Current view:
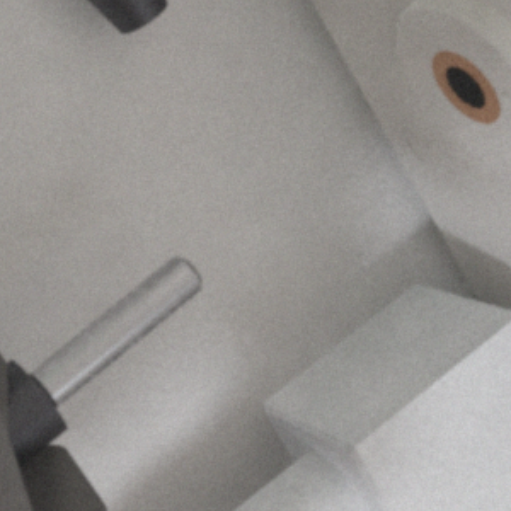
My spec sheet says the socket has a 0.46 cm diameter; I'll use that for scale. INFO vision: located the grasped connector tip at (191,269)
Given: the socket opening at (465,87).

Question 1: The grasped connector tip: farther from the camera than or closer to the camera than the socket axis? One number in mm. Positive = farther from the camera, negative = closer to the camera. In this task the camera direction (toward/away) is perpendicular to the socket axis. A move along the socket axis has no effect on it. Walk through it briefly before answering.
Tip at (191,269), socket at (465,87)
Gap along the axis ≈ 25.8 mm
Pushed straight in, it lands at (398,101)
Its miss has a component of 59.8 px farther from the camera
Scale that way ≈ 5.16 px/mm
Offset = 59.8 / 5.16 = 11.6 mm
=> 11.6
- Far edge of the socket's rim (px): (455,95)
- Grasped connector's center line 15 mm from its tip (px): (64,373)
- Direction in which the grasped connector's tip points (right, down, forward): [0.77, -0.61, 0.16]
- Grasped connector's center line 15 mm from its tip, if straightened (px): (65,372)
